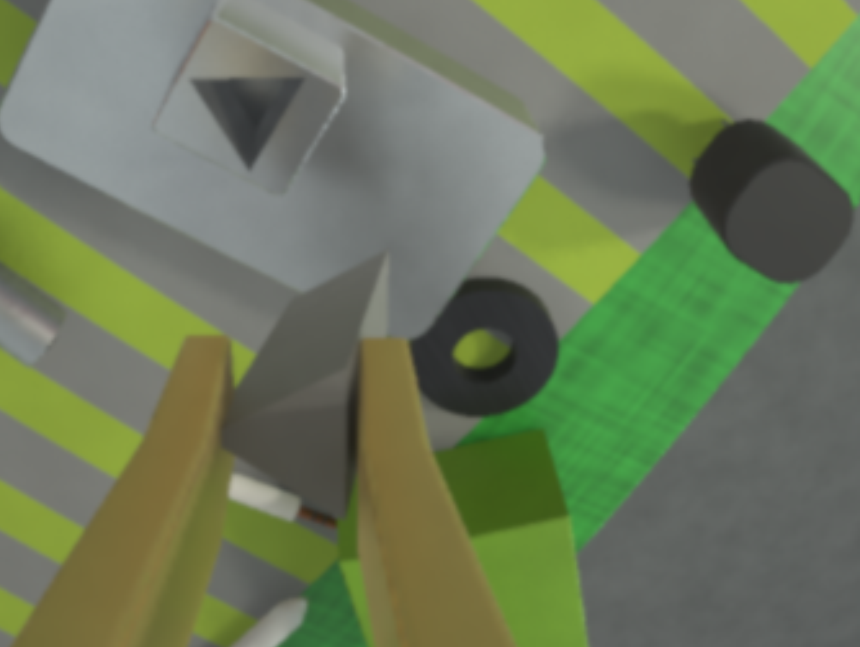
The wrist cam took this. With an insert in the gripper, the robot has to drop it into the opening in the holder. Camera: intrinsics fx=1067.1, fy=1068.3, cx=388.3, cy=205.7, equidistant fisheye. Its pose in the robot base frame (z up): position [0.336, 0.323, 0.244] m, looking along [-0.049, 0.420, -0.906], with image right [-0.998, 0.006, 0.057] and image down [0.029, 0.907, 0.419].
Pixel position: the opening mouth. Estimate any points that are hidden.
[247, 110]

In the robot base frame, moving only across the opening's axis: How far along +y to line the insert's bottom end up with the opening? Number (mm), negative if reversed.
-37.2

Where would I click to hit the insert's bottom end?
[355, 301]

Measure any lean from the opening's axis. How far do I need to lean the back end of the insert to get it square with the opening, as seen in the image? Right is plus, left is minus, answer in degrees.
8°

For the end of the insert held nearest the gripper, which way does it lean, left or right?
left

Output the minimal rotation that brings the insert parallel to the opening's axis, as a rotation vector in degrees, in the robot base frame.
[-15, -7, 0]

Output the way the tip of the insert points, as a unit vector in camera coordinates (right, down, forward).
[0.07, -0.17, 0.98]

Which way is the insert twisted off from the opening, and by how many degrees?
Counterclockwise, 30°

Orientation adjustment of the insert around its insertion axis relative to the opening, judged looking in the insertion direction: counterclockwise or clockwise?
clockwise

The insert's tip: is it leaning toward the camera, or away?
away

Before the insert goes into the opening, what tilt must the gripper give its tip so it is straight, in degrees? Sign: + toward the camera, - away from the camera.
+15°

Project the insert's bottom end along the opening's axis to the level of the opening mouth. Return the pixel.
[353, 278]

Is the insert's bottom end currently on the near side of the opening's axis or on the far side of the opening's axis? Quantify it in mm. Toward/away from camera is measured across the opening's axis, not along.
Far side, 35.6 mm

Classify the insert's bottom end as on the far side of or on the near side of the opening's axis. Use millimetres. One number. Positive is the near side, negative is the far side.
-35.6

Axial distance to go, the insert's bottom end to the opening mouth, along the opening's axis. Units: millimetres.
9.7 mm

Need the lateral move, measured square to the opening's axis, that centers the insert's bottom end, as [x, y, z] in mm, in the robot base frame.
[19.6, -37.2, 0.0]

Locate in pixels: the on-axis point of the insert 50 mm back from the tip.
[321, 385]
